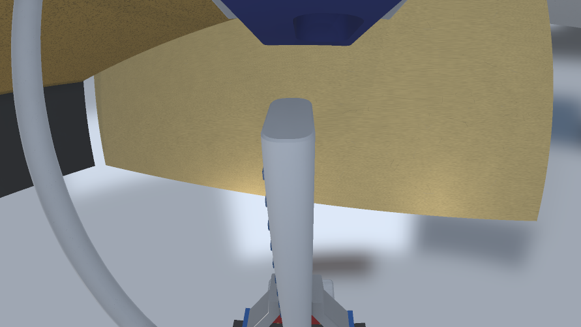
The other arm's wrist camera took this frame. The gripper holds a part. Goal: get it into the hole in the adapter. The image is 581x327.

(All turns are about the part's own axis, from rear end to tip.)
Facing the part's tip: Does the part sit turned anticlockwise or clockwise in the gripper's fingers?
anticlockwise
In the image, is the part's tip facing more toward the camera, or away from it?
toward
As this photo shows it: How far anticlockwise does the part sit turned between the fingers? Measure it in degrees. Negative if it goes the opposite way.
2
